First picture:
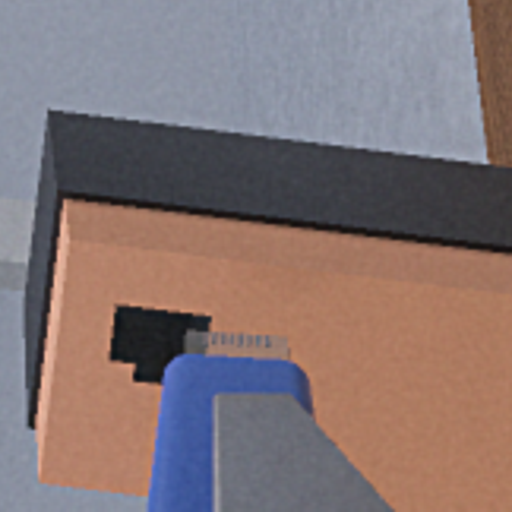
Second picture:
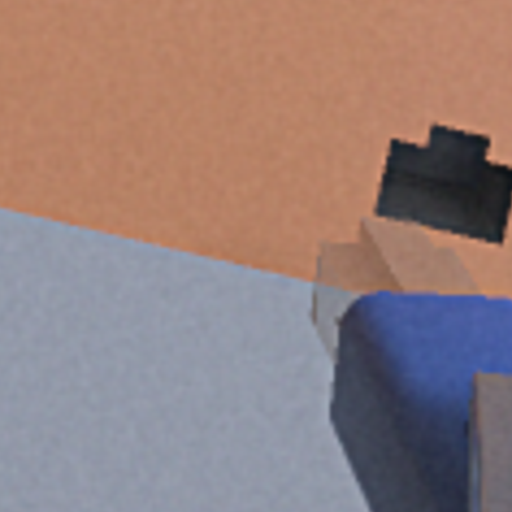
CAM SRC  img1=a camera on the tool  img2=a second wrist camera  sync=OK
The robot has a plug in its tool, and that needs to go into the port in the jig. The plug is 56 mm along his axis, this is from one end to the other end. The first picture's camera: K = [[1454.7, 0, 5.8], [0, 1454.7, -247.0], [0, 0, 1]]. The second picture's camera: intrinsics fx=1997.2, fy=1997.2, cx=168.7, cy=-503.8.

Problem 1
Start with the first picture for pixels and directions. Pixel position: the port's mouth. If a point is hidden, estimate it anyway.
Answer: (160, 338)

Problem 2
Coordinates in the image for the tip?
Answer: (236, 361)

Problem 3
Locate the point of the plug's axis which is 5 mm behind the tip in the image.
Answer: (236, 377)

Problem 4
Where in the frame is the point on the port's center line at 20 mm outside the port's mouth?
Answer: (178, 409)

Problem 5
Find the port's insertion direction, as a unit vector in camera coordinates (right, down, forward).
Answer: [0.00, 0.00, 1.00]

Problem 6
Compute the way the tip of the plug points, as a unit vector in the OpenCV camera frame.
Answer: [0.15, 0.04, 0.99]

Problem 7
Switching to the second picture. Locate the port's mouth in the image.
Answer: (446, 191)

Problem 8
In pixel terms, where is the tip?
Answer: (380, 281)

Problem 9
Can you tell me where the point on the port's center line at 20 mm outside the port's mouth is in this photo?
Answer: (480, 276)

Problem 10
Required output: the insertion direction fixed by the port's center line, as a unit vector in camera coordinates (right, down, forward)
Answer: [0.00, 0.00, 1.00]

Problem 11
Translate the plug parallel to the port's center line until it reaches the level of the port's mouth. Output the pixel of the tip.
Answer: (363, 218)

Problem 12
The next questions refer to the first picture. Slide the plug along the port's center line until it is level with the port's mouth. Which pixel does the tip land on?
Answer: (218, 312)

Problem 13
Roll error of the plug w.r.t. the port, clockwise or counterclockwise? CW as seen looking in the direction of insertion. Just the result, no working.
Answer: Counterclockwise

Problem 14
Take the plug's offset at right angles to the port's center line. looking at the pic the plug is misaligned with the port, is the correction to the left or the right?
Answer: to the left

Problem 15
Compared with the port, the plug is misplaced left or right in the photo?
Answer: Right

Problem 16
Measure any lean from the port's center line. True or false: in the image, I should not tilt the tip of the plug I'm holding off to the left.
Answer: False

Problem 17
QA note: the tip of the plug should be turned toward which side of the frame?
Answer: Left

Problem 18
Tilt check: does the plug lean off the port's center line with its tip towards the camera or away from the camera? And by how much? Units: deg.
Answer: 5 deg away

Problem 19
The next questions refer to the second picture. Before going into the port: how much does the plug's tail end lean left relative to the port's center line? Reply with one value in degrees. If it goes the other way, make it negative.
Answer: -7

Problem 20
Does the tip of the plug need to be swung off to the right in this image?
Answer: Yes.

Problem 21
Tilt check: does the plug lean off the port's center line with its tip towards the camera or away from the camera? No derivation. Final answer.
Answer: Towards

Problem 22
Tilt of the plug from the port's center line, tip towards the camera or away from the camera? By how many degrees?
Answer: 6 deg towards
